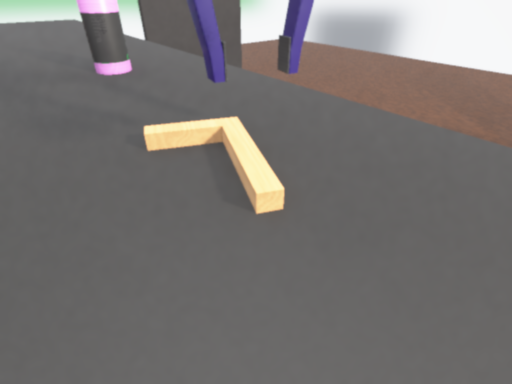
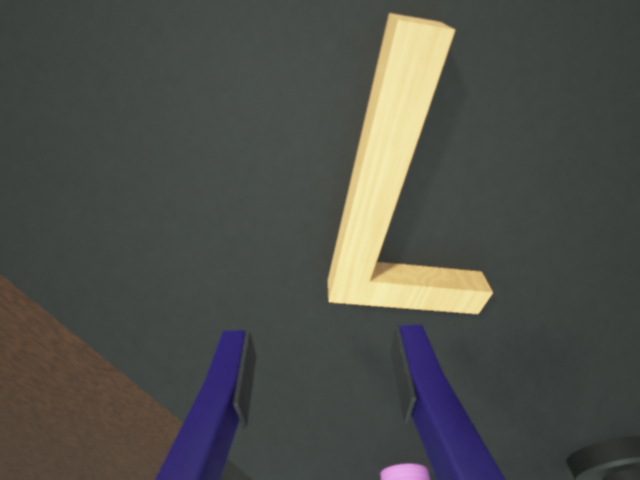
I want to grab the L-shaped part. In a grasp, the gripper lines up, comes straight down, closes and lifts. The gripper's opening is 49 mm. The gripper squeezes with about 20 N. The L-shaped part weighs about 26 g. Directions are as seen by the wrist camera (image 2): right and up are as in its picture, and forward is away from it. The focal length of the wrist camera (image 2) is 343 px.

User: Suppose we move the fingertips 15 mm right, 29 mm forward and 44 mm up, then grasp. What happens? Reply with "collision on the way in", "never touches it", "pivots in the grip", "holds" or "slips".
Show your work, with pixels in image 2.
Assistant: Open fingertips: [301, 223] and [412, 220]
Their height above the table: 6 mm
Way in: clear.
The fingers overlap it by 8 mm from their tips.
Width at the pads: 19 mm
Once gripped, the pads press on it head-on.
Weight: about 26 g
Center of mass: [392, 230], 13 mm horizontally from the middle of where it's gripped
The pads can hold that.
Answer: holds

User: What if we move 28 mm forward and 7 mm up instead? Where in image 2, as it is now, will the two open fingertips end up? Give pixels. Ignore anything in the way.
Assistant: [267, 309] and [379, 305]

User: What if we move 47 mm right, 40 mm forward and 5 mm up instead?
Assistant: [369, 306] and [473, 303]

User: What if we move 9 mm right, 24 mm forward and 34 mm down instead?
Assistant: [285, 407] and [401, 404]
